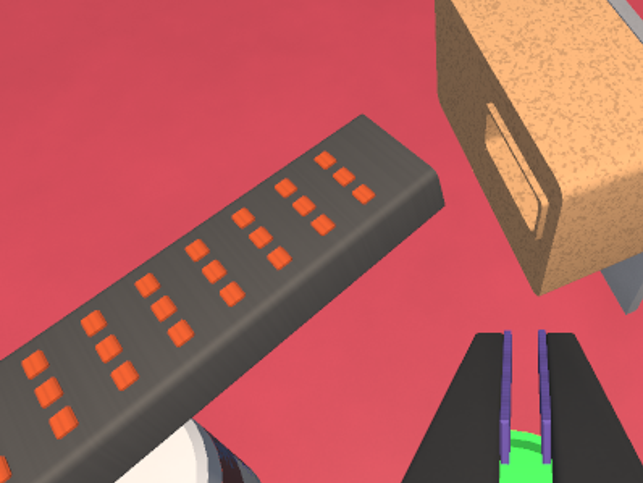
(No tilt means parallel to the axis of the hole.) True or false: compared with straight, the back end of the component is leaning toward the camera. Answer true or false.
true
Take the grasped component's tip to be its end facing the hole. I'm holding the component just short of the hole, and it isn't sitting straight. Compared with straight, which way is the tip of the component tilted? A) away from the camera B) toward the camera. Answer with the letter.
A
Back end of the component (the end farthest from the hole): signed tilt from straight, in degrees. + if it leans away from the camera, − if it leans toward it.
-10°
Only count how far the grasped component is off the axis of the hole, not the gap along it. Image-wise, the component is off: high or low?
High
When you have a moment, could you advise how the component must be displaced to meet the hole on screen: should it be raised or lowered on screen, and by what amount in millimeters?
Lowered, 12.9 mm
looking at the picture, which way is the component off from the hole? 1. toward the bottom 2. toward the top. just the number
2
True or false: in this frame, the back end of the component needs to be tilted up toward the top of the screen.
True
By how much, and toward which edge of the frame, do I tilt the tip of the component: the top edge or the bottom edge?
19° toward the bottom edge
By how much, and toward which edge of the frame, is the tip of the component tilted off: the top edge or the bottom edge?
19° toward the top edge
